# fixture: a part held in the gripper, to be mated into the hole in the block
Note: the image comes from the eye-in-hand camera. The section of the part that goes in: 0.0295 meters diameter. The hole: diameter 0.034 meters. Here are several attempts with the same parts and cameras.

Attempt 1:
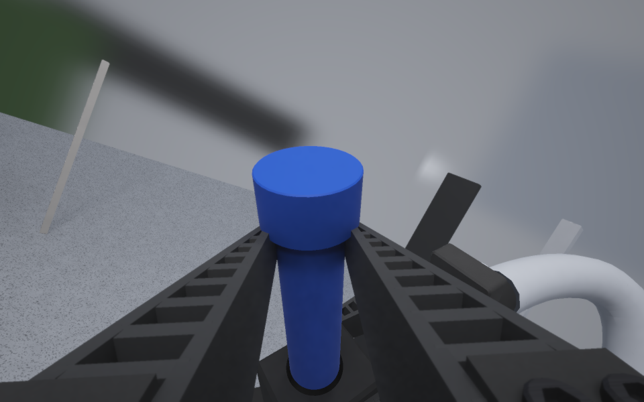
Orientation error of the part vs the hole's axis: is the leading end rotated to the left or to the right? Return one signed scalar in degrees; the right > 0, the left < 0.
0
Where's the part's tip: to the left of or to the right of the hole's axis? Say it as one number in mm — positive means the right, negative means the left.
0.0
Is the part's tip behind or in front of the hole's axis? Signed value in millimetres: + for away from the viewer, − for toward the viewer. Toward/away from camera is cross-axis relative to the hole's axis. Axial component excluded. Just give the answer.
0.0
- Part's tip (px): x=314, y=363
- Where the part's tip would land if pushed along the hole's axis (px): x=314, y=364
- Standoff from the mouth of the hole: 2.0 mm

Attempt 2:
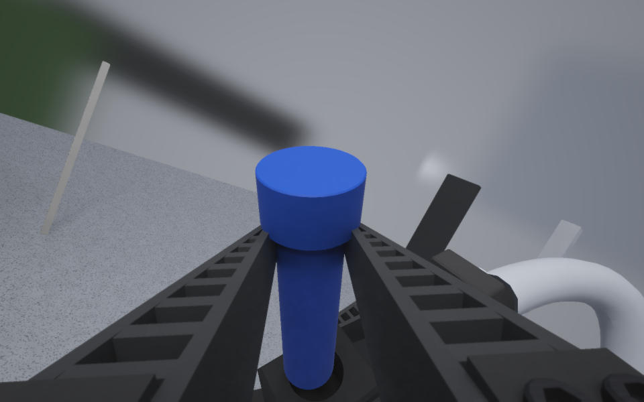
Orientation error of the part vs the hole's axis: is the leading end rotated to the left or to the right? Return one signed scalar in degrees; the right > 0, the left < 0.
-2
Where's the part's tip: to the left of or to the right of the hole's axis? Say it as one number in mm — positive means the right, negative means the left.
-4.1
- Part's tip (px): x=308, y=363
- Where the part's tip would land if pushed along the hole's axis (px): x=309, y=370
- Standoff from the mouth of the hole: 8.7 mm

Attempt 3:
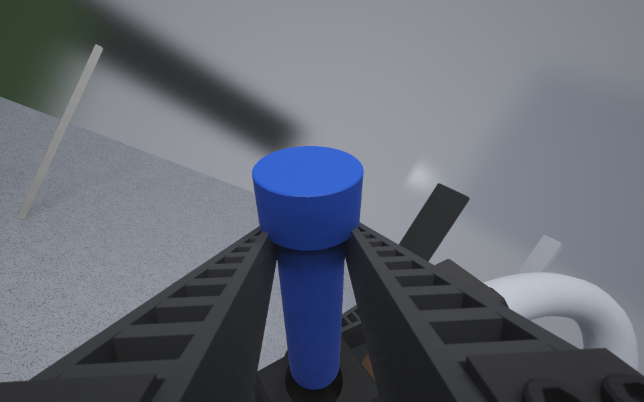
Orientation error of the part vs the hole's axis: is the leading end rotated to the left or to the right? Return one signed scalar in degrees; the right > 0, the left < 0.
4
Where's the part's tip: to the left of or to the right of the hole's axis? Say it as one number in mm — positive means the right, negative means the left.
-0.6
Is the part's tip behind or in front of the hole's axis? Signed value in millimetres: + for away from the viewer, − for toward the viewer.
5.5
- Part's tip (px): x=314, y=363
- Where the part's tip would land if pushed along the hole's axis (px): x=314, y=368
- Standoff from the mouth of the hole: 6.0 mm

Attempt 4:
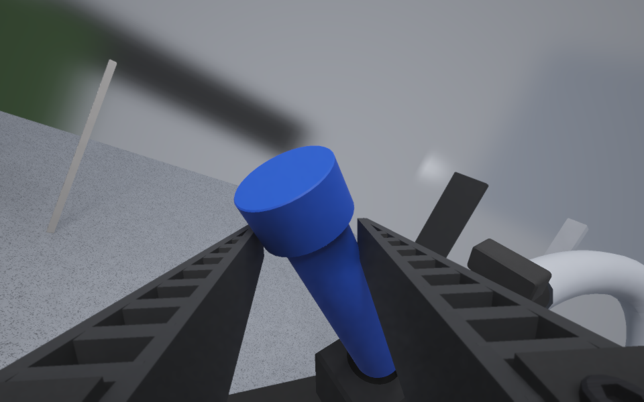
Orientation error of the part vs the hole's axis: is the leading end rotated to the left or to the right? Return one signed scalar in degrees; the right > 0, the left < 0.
20
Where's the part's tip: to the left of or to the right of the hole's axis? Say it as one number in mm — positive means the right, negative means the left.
1.5
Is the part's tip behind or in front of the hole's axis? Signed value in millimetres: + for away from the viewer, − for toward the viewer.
-1.7
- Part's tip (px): x=377, y=351
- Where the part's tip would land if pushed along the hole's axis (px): x=376, y=358
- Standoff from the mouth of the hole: 7.7 mm

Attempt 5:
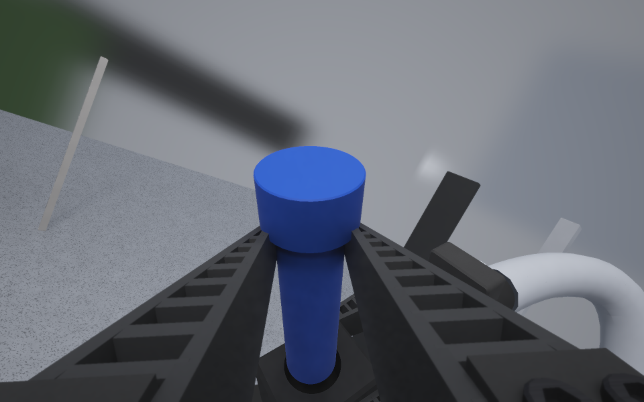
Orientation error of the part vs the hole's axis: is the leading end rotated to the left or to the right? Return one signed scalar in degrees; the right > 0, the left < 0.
-1
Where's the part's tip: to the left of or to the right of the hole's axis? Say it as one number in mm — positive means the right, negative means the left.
-0.8
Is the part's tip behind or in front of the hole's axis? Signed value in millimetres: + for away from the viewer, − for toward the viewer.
2.7
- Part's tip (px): x=311, y=358
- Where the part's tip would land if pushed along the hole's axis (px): x=311, y=358
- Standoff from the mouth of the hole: 0.6 mm

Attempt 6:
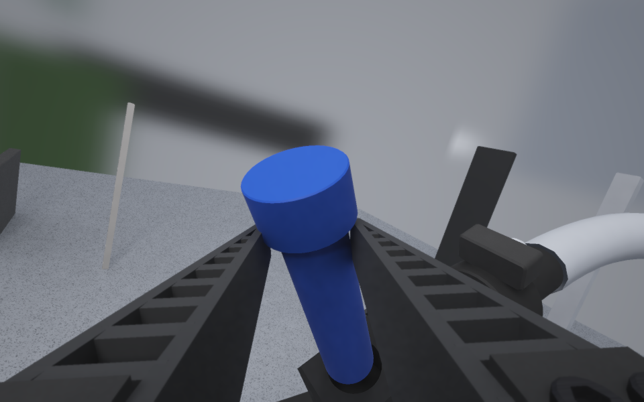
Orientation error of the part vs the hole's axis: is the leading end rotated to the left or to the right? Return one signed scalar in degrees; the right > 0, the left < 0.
0
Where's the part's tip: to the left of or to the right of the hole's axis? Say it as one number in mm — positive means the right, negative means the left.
-2.1
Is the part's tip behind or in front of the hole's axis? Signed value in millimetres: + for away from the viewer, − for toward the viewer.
-0.6
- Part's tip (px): x=348, y=357
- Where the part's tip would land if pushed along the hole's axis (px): x=350, y=365
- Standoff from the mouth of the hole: 8.9 mm

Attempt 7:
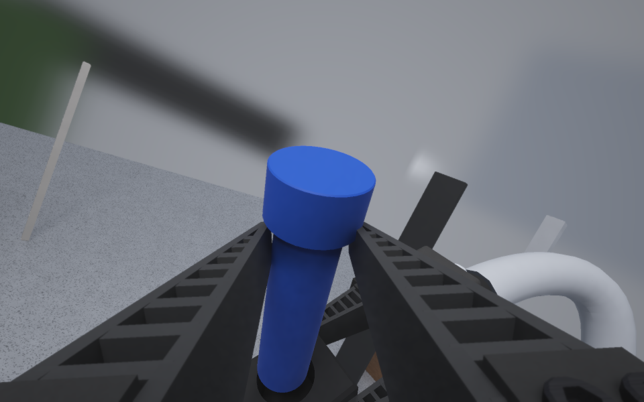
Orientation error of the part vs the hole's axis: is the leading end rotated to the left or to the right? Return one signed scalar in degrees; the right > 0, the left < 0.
-11
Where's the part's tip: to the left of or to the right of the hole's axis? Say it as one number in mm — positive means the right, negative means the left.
-1.0
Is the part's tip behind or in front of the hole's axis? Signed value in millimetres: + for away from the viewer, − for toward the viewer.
2.5
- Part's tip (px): x=282, y=365
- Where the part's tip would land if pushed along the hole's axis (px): x=283, y=370
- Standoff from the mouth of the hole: 5.6 mm
